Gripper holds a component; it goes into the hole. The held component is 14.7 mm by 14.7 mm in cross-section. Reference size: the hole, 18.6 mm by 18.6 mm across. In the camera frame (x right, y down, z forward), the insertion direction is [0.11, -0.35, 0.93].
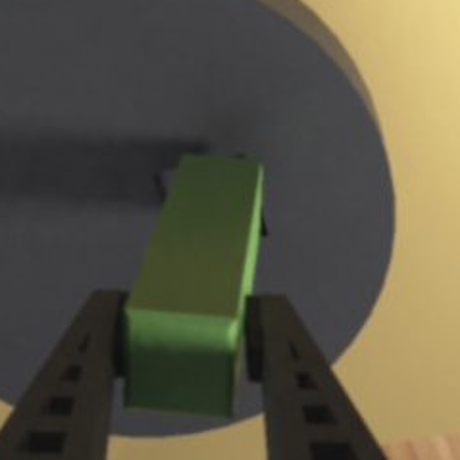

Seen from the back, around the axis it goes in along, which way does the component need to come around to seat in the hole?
Counterclockwise
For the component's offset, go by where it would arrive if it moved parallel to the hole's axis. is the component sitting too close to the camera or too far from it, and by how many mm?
too close to the camera, 7 mm
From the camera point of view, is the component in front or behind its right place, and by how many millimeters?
In front, 7 mm
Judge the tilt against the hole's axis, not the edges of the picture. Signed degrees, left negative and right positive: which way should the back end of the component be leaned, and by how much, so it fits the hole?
+3°
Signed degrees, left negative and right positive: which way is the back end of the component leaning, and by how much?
-3°
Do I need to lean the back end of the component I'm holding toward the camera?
No.
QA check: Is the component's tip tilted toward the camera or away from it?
The tip is tilted 7° away from the camera.
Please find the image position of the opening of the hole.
(210, 205)
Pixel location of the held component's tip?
(221, 191)
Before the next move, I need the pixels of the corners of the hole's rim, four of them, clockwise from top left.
(152, 174), (244, 153), (268, 235), (178, 254)
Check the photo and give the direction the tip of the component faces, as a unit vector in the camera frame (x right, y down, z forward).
[0.16, -0.22, 0.96]
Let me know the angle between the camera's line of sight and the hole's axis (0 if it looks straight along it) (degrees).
29°
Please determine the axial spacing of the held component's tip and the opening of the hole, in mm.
8 mm
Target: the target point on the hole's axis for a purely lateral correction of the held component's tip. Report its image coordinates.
(208, 225)
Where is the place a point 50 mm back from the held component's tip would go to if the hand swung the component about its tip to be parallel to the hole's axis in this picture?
(208, 355)
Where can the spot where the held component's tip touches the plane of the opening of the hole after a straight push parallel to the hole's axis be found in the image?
(223, 172)
